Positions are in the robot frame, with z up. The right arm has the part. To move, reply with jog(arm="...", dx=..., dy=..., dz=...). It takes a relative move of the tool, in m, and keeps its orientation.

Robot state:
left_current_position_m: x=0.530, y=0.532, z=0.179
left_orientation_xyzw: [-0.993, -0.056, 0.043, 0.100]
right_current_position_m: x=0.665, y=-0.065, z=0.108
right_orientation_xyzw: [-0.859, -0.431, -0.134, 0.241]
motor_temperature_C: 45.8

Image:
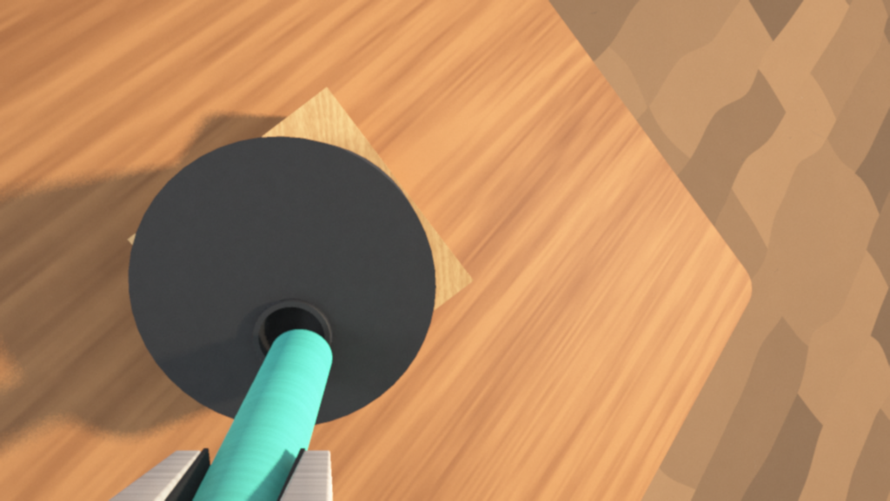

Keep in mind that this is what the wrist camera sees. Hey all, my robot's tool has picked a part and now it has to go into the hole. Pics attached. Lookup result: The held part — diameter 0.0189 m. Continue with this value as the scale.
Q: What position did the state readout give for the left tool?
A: x=0.530, y=0.532, z=0.179

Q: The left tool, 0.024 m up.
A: jog(arm="left", dx=0.000, dy=0.000, dz=0.024)
